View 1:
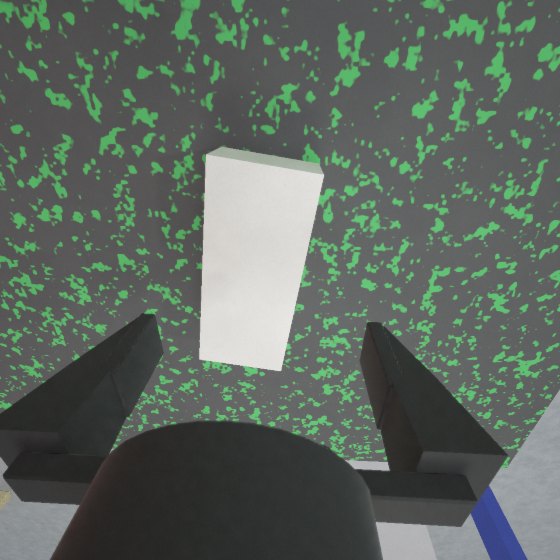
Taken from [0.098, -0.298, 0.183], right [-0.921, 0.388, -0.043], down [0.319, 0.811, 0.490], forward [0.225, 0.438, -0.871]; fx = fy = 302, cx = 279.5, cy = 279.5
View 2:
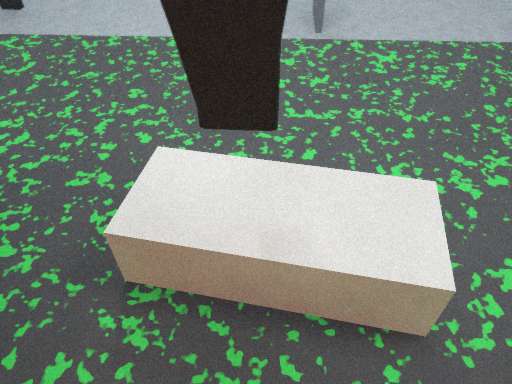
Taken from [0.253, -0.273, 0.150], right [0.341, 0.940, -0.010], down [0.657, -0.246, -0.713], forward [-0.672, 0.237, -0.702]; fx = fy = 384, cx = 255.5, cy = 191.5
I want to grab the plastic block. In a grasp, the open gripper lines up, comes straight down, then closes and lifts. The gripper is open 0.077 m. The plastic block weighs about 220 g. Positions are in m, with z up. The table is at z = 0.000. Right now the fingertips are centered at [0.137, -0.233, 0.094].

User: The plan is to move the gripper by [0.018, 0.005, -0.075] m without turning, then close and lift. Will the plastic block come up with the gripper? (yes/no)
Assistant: yes

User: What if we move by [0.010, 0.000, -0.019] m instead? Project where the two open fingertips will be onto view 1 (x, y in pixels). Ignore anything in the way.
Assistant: [158, 312] and [331, 318]

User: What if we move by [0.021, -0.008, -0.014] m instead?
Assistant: [121, 312] and [302, 319]

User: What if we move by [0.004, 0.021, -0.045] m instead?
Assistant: [208, 311] and [349, 316]

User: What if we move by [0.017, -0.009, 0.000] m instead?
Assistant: [110, 329] and [311, 337]

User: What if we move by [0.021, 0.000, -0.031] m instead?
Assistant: [149, 304] and [307, 310]

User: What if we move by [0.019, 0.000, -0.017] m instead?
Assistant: [139, 321] and [312, 328]

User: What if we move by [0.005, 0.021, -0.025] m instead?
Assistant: [195, 335] and [353, 341]

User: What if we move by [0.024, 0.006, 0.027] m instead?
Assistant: [77, 421] and [310, 433]
